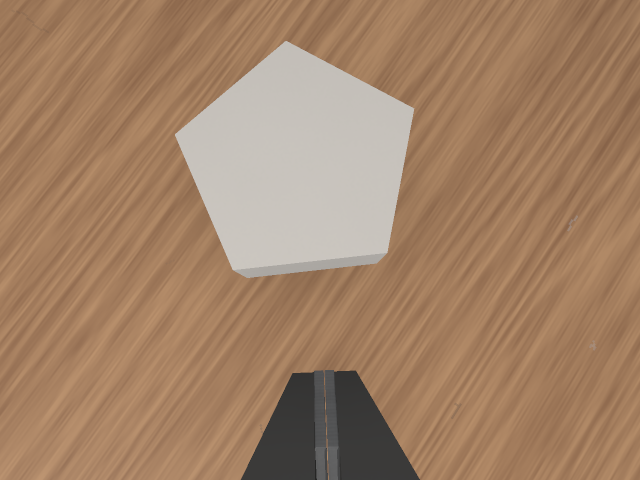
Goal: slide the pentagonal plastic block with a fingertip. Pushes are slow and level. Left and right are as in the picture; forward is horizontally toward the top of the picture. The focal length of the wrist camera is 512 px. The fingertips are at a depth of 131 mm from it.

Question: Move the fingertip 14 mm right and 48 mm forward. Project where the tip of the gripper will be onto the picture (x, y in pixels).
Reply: (374, 202)

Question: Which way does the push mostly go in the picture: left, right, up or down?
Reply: up

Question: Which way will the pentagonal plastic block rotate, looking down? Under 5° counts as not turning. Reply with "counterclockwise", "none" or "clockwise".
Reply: counterclockwise
